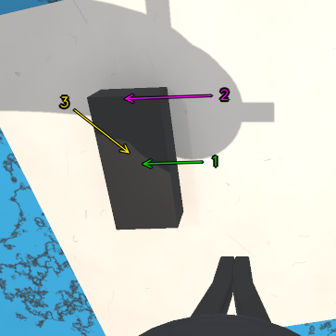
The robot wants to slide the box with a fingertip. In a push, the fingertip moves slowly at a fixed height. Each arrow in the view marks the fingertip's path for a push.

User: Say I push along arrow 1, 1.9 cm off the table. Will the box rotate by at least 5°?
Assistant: No.
